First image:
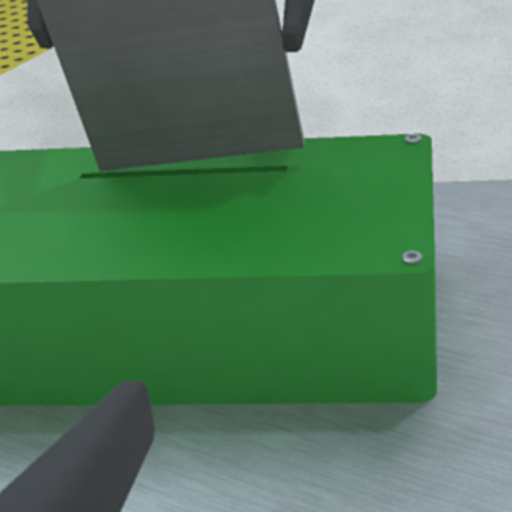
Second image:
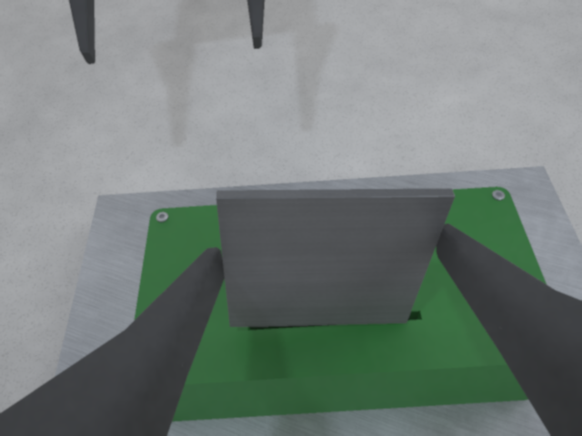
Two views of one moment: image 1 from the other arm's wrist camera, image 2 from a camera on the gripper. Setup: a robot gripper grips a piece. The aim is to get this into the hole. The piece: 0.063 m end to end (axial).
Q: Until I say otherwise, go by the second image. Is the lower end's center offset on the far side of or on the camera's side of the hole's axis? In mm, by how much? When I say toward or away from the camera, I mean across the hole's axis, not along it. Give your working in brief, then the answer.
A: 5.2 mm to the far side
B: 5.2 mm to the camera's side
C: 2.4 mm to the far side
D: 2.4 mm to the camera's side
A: The second image: lower end at (318, 321), hole at (334, 320)
The first image: lower end at (200, 157), hole at (182, 172)
Let g be the gap along the axis, d the offset away from the second image's camera, and s the offset to the right in the second image
s ≈ -5.6 mm
In the second image it looks -0.7 mm out along the axis: 0.44 g + 0.9 d + 0.03 s = -0.7
In the first image it looks 3.3 mm out along the axis: 0.9 g - 0.4 d + 0.16 s = 3.3
Solving: g = 3.6 mm, d = -2.4 mm
Answer: D

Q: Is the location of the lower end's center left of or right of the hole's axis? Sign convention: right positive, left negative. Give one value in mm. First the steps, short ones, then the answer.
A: Lower end at (318, 321), hole at (334, 320)
Gap along the axis ≈ 3.6 mm
Pushed straight in, it lands at (318, 326)
Its miss has a component of 15.7 px left
Scale that way ≈ 2.83 px/mm
Offset = 15.7 / 2.83 = 5.5 mm
Answer: -5.5

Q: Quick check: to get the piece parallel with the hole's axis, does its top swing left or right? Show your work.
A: Lower end at (318, 321)
50 mm back along its center line: (331, 227)
If it were straight, that would be at (317, 239)
The difference has a component of 13.6 px right
At about 3.67 px/mm, that's 13.6 / 3.67 = 3.7 mm
Its top leans asin(3.7 / 50) = 4° that way, so its lower end points left
Answer: left

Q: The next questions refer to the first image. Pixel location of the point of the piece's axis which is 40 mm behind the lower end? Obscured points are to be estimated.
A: (163, 26)

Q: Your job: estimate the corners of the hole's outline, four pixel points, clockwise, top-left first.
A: (82, 173), (287, 165), (286, 171), (78, 178)

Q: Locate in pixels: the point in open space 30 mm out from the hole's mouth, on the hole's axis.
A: (164, 73)

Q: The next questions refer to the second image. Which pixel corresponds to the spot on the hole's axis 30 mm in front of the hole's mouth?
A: (336, 277)

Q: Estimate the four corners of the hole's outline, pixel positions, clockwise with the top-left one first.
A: (247, 321), (420, 310), (422, 319), (247, 330)

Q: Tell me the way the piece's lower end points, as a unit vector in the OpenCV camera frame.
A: [-0.03, 0.68, 0.74]

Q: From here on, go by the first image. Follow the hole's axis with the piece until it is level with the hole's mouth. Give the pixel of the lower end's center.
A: (202, 168)
